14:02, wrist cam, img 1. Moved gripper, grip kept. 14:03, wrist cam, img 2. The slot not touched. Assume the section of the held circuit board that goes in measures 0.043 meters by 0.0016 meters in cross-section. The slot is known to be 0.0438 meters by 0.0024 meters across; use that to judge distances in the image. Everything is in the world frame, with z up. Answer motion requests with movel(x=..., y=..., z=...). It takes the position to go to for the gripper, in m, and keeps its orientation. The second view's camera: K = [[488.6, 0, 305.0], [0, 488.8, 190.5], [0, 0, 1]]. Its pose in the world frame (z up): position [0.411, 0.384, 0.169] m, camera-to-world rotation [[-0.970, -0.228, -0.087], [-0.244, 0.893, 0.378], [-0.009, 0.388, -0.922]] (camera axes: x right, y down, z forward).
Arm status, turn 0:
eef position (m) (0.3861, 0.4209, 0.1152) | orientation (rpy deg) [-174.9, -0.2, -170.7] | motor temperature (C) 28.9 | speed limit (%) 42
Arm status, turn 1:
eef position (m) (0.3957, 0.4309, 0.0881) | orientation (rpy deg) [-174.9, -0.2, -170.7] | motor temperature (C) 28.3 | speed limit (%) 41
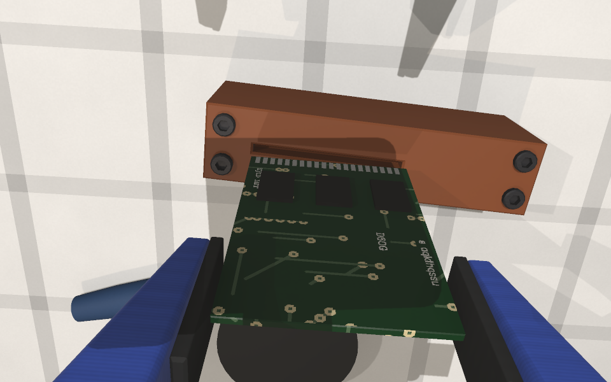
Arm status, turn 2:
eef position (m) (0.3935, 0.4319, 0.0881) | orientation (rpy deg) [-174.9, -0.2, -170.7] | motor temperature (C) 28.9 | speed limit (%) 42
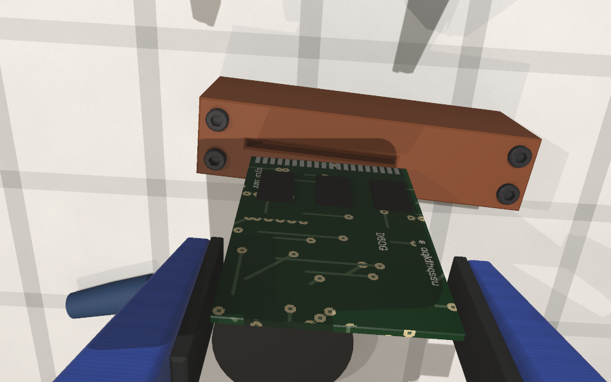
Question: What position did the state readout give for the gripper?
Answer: (0.3935, 0.4319, 0.0881)
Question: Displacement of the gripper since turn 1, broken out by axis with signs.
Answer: (-0.0022, 0.0010, 0.0000)
